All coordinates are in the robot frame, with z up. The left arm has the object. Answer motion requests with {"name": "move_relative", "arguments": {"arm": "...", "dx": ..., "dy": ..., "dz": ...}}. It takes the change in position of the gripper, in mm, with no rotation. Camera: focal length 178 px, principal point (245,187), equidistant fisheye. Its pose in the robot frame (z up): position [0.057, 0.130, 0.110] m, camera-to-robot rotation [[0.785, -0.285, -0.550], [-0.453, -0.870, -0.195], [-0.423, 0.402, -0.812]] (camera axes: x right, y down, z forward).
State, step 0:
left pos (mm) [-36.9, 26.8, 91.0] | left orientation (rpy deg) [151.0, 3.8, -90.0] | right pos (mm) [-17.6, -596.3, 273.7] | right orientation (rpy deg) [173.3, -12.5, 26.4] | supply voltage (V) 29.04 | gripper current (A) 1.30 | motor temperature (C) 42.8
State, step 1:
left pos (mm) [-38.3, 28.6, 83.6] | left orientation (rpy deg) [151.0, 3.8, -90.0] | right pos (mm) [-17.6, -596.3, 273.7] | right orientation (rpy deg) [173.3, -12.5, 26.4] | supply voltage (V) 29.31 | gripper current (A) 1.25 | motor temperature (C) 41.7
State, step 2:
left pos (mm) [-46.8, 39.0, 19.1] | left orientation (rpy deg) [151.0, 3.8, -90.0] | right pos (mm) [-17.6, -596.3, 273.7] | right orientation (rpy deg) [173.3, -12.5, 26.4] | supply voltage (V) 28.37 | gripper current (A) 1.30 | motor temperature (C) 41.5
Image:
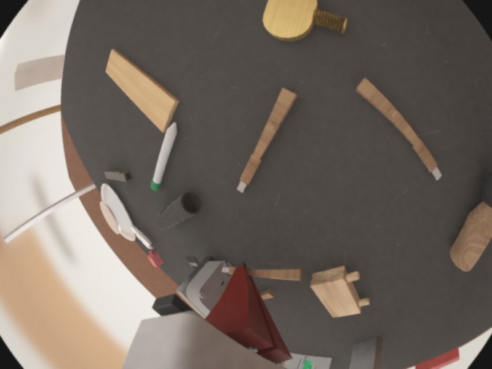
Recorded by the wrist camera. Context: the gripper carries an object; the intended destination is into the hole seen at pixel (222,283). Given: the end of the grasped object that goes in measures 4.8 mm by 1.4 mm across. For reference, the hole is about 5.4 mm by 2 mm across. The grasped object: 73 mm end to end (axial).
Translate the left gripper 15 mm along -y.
{"name": "move_relative", "arguments": {"arm": "left", "dx": 0.0, "dy": -15.0, "dz": 0.0}}
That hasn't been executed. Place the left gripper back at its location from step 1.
{"name": "move_relative", "arguments": {"arm": "left", "dx": 8.5, "dy": -10.4, "dz": 64.5}}
